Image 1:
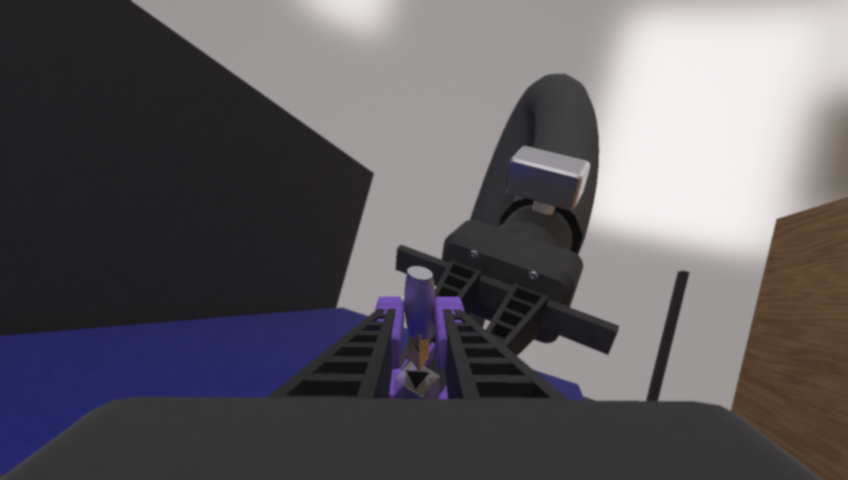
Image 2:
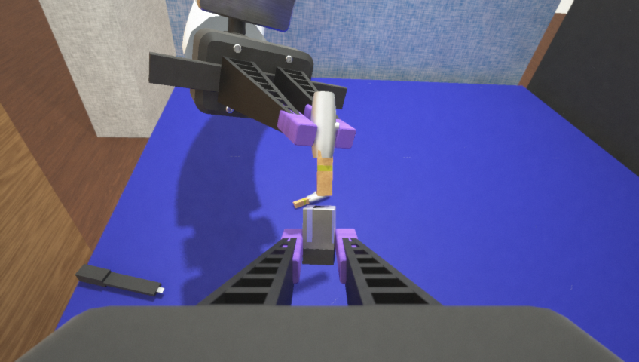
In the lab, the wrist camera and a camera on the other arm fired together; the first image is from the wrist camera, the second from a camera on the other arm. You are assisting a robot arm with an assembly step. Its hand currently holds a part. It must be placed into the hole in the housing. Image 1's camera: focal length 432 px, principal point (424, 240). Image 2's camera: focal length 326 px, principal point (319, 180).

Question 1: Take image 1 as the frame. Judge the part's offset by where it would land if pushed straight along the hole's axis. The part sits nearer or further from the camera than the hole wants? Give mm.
Further, 2 mm.
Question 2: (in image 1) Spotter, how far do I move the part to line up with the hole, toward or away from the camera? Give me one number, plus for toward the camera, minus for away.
+2 mm
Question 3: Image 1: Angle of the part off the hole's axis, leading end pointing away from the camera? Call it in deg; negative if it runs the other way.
+1
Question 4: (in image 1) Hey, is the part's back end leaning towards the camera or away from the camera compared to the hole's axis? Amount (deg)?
towards, 1°
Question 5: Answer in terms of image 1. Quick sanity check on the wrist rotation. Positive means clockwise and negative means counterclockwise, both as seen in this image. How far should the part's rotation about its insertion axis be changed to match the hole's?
9°
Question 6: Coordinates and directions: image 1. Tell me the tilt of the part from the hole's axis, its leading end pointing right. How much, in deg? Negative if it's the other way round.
+1
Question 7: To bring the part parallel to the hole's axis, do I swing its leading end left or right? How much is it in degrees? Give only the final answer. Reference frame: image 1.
left, 1°
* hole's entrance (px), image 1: (417, 377)
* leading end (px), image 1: (418, 362)
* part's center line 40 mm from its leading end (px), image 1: (419, 282)
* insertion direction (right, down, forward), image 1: [-0.03, 0.82, 0.57]
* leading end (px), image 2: (321, 195)
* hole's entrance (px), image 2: (320, 206)
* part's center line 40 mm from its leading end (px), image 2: (323, 102)
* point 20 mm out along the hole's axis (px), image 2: (320, 161)
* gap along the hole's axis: 5 mm
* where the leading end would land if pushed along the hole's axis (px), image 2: (321, 207)
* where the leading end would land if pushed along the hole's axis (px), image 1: (418, 371)
